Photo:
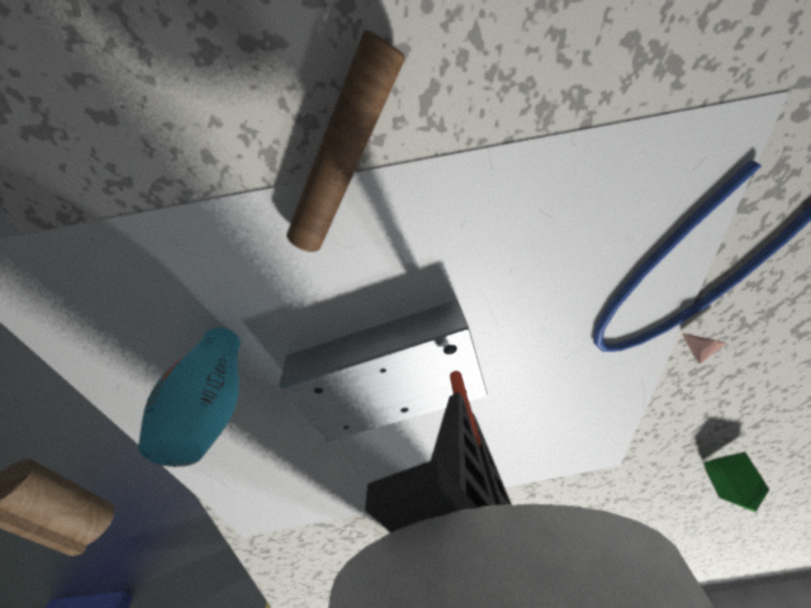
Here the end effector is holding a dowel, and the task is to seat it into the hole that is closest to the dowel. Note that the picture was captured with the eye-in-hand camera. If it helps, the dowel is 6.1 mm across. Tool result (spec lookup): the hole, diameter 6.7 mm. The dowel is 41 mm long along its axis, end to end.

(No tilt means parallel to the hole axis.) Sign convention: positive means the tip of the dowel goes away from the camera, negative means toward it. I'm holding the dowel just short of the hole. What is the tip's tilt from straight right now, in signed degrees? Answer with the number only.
15
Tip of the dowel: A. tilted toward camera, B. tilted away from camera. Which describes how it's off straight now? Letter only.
B
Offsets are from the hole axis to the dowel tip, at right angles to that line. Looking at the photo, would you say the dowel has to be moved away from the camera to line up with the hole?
No
